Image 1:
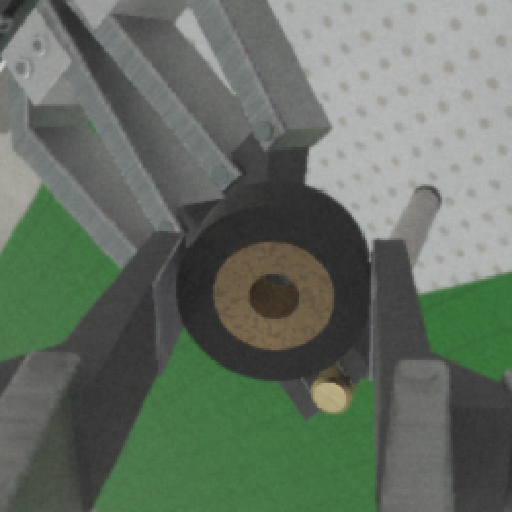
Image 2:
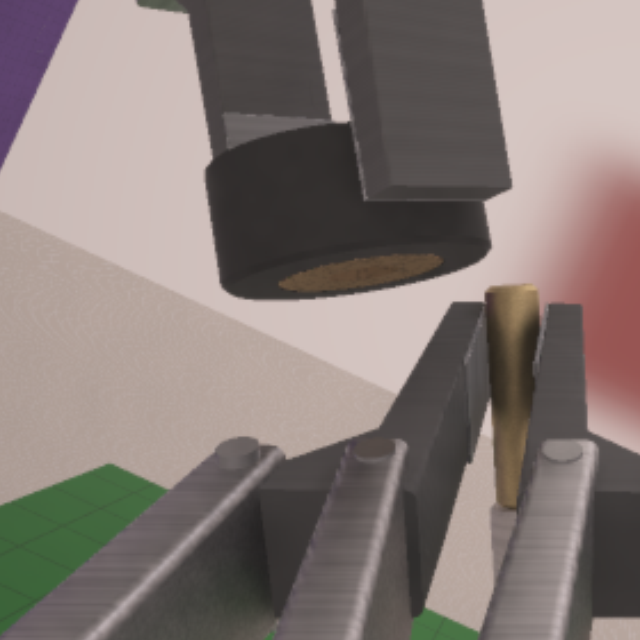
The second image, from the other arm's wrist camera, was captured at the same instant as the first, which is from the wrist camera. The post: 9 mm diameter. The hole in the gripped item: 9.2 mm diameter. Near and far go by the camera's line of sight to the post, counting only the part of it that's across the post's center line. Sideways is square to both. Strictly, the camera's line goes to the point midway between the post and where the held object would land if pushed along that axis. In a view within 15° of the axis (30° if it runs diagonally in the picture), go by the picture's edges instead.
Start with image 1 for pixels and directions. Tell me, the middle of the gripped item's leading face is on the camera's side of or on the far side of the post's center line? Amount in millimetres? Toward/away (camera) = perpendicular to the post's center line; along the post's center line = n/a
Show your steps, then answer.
Image 1: leading end at (282, 263), post at (330, 397)
Image 2: leading end at (363, 273), post at (511, 285)
Let g be the gap along the axis, d the offset away from image 1's camera, and s the offset to the right in image 1
s ≈ -23.0 mm
In image 1 it looks -19.1 mm out along the axis: 0.57 g + 0.81 d + 0.09 s = -19.1
In image 2 it looks 2.7 mm out along the axis: 1.0 g + 0.01 d + 0.04 s = 2.7
Solving: g = 3.9 mm, d = -23.7 mm
So: 23.7 mm to the camera's side
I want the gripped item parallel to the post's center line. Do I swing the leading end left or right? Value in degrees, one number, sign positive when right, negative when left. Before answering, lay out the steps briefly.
Leading end at (282, 263)
10 mm back along its center line: (277, 284)
If it were straight, that would be at (265, 283)
The difference has a component of 10.4 px right
At about 5.34 px/mm, that's 10.4 / 5.34 = 1.9 mm
Its tail end leans asin(1.9 / 10) = 11° that way, so its leading end points left
So: 11
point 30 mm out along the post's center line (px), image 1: (286, 485)
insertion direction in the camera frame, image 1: [0.18, -0.33, 0.93]
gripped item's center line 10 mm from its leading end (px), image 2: (351, 202)
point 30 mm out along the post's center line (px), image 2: (501, 105)
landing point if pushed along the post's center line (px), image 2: (365, 301)
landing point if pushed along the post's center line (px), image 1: (288, 256)
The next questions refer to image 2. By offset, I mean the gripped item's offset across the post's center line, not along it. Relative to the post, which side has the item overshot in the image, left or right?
Left
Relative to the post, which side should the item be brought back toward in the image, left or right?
Right
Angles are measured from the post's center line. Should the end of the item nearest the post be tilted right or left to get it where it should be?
left
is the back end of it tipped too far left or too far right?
left
